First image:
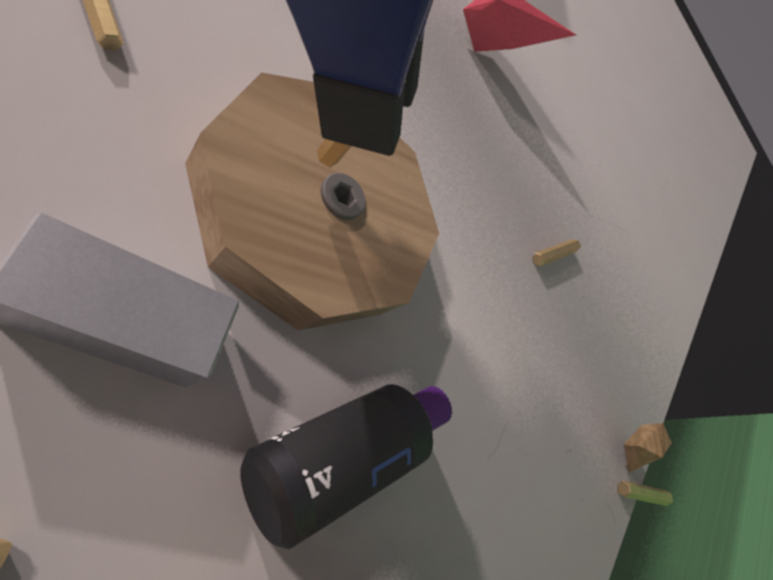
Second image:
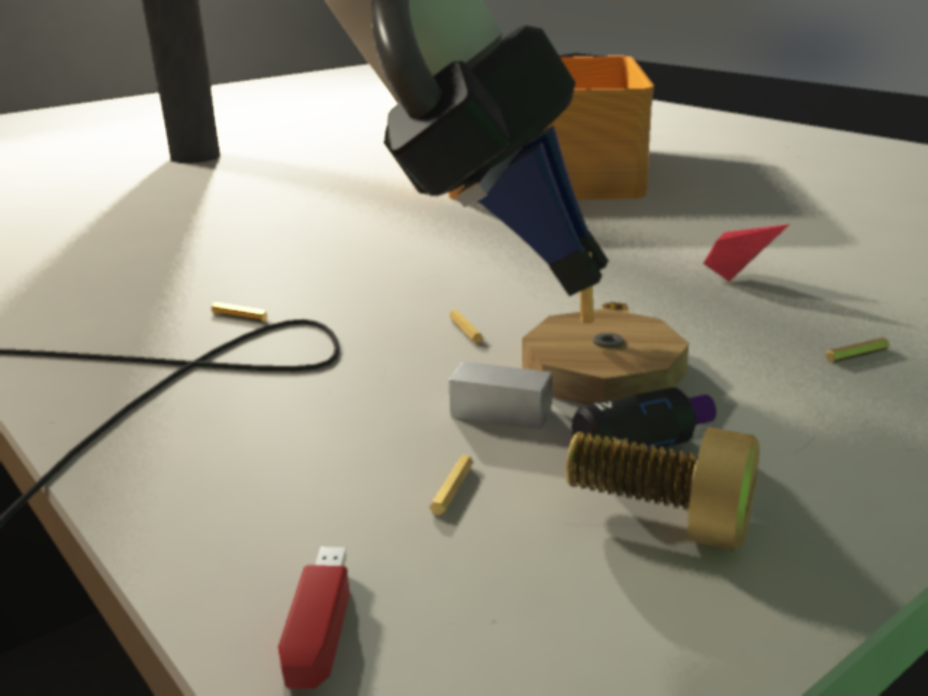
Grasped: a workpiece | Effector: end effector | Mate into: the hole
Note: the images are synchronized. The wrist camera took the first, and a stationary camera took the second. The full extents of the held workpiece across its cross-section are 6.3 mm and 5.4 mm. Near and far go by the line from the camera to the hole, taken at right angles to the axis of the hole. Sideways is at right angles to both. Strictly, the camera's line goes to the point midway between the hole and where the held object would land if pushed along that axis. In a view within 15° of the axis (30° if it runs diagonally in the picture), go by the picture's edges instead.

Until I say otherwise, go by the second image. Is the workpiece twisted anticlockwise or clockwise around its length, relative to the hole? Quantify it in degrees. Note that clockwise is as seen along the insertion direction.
clockwise, 11 degrees
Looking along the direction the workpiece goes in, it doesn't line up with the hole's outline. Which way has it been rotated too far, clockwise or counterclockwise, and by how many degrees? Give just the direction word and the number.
clockwise 11
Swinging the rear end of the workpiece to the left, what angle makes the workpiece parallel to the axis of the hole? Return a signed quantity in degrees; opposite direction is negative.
-4
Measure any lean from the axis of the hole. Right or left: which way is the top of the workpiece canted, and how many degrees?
Left, 4 degrees
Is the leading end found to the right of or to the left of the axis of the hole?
left
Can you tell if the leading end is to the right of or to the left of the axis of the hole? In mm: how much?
left, 9.8 mm
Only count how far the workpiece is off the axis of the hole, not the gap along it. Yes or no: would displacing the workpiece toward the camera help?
Yes
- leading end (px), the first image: (326, 157)
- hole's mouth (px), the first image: (345, 194)
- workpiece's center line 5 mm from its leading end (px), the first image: (334, 147)
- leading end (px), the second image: (587, 321)
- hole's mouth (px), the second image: (608, 338)
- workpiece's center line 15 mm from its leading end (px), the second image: (586, 290)
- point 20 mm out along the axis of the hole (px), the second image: (610, 297)
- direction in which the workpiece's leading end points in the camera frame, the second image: [0.09, 0.91, 0.41]
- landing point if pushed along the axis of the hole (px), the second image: (587, 334)
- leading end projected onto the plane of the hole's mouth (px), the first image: (315, 169)
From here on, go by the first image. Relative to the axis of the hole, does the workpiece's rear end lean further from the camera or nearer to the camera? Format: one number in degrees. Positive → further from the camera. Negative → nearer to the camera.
-2
